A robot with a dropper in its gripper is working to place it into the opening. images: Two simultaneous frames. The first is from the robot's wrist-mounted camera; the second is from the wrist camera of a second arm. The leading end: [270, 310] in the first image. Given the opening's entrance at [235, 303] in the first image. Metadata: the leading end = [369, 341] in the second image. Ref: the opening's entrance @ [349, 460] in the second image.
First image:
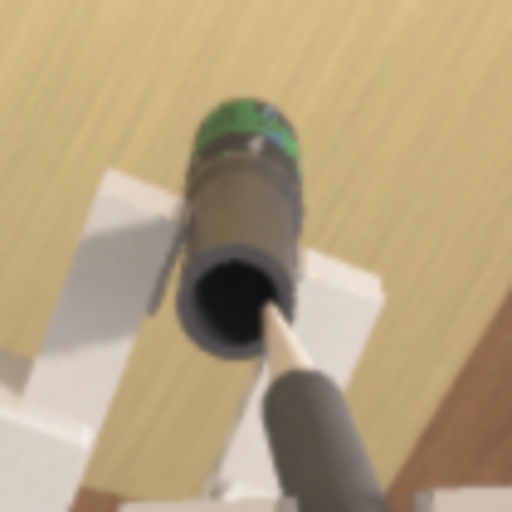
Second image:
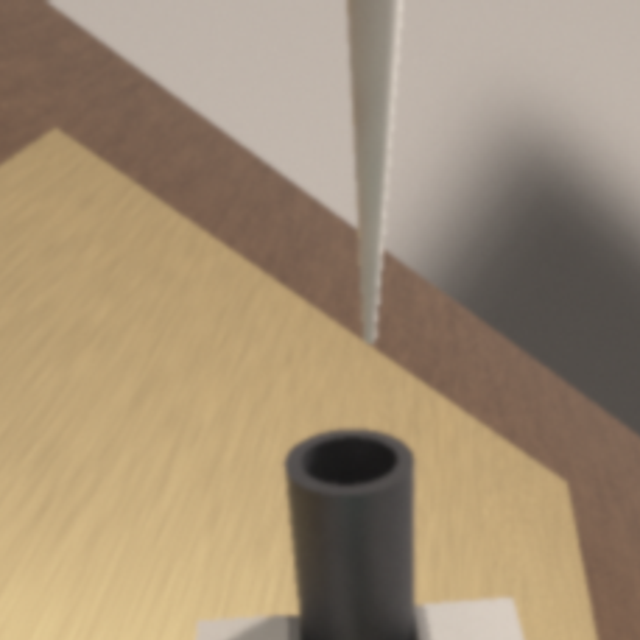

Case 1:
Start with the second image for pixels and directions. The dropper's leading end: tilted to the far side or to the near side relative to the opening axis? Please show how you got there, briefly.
Leading end at [369, 341]
20 mm back along its center line: [372, 144]
If it were straight, that would be at [363, 148]
The difference has a component of 4.5 px to the far side
At about 2.8 px/mm, that's 4.5 / 2.8 = 1.6 mm
Its tail end leans asin(1.6 / 20) = 5° that way, so its leading end points to the near side
=> near side
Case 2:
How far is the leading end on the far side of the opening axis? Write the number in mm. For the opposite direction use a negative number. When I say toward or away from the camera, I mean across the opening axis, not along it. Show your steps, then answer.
The second image: leading end at [369, 341], opening at [349, 460]
The first image: leading end at [270, 310], opening at [235, 303]
Let g be the gap along the axis, d the offset away from the second image's camera, and s the offset to the right in the second image
s ≈ 2.8 mm
In the second image it looks 13.0 mm out along the axis: 0.87 g + 0.5 d - 0.01 s = 13.0
In the first image it looks 0.5 mm out along the axis: 0.27 g - 0.9 d + 0.33 s = 0.5
Solving: g = 12.5 mm, d = 4.2 mm
=> 4.2
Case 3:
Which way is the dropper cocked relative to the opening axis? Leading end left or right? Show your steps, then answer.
Leading end at [369, 341]
20 mm back along its center line: [372, 144]
If it were straight, that would be at [363, 148]
The difference has a component of 9.4 px right
At about 9.96 px/mm, that's 9.4 / 9.96 = 0.9 mm
Its tail end leans asin(0.9 / 20) = 3° that way, so its leading end points left
=> left
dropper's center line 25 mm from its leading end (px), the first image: [288, 363]
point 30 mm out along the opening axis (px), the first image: [230, 377]
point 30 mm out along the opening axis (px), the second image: [336, 189]
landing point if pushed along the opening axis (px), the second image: [372, 441]
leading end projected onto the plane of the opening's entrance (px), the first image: [270, 282]
